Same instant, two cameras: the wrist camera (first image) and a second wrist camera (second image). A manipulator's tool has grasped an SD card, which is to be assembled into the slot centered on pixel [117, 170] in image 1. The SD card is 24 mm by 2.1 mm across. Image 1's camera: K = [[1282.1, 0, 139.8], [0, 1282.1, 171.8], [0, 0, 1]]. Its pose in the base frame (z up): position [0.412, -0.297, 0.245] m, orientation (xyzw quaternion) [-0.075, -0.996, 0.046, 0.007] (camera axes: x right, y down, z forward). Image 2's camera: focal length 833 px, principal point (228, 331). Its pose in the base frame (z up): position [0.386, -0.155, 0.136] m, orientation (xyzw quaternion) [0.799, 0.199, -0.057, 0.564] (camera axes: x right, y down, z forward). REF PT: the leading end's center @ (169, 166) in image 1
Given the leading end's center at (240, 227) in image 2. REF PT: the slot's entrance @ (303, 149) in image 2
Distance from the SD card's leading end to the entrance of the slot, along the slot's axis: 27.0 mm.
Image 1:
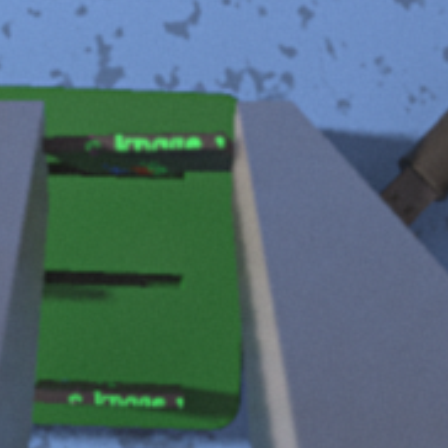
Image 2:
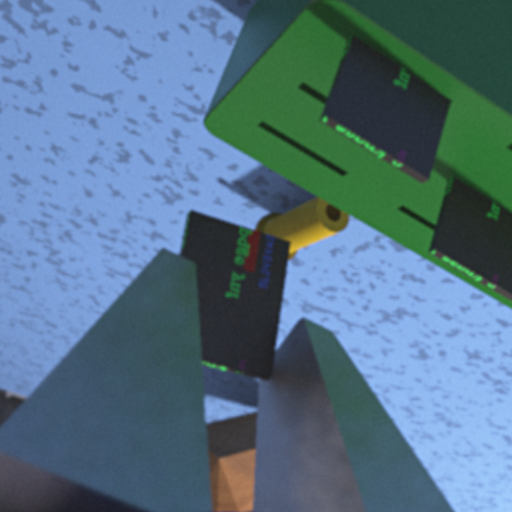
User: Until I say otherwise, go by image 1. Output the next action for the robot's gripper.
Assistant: Tilt the SD card's back end 11 degrees right, pivoting on its leading end. Twist it 2 degrees clockwise, as seen from its back end. Move the SD card 8.3 mm left and 1.8 mm up in the image. Then push it straight in.
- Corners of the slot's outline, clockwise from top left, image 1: (47, 160), (188, 166), (187, 180), (46, 175)
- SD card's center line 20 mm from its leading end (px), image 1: (147, 152)
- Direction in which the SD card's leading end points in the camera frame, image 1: [0.18, 0.09, 0.98]
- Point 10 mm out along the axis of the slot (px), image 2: (291, 184)
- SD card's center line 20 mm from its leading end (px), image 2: (226, 312)
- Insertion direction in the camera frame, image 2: [0.32, -0.88, 0.36]
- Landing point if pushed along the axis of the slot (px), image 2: (276, 128)
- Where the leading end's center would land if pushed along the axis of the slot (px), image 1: (165, 181)
